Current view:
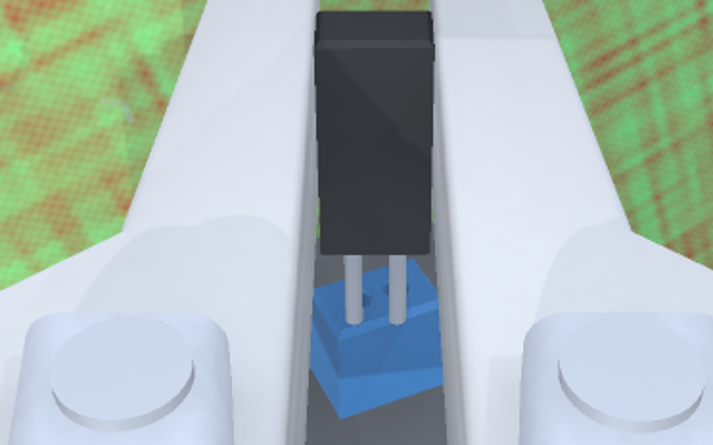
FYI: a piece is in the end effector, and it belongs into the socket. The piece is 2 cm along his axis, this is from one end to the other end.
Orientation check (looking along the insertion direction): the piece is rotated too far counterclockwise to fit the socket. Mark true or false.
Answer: False
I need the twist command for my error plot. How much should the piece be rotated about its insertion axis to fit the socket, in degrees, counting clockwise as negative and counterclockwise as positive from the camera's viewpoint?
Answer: 24.6°
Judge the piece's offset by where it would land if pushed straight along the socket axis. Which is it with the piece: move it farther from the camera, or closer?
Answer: Move it farther from the camera, 4.6 mm.
